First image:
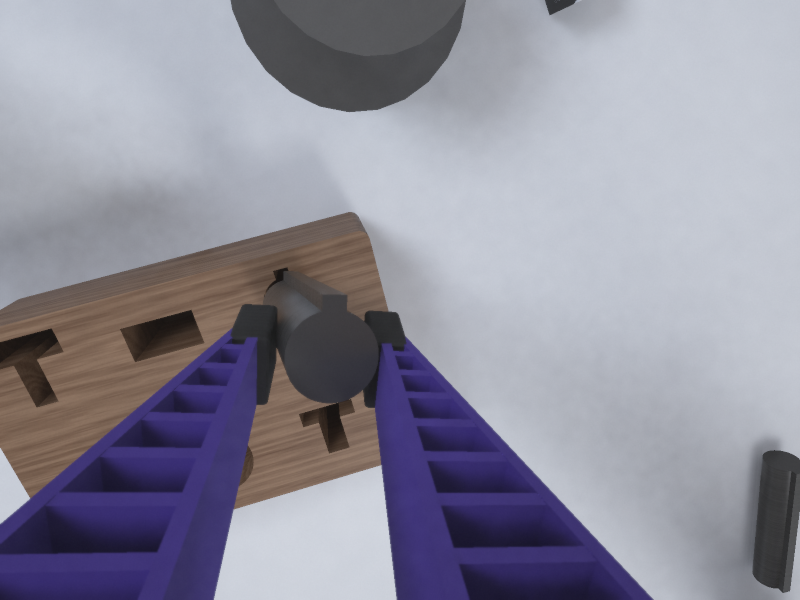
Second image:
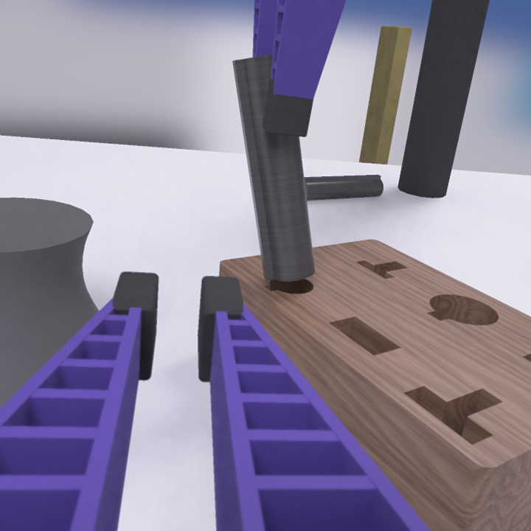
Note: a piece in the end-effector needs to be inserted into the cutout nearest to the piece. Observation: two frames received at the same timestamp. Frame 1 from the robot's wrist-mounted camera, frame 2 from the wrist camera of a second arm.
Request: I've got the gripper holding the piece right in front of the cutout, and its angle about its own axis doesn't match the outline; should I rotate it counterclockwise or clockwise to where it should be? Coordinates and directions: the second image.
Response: Rotate it 19° counterclockwise.
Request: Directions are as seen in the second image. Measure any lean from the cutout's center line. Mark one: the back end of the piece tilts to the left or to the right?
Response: left
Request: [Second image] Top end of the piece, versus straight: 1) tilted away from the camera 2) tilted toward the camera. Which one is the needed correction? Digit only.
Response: 2
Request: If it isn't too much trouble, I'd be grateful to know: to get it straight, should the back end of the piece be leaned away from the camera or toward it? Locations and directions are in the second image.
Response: Toward
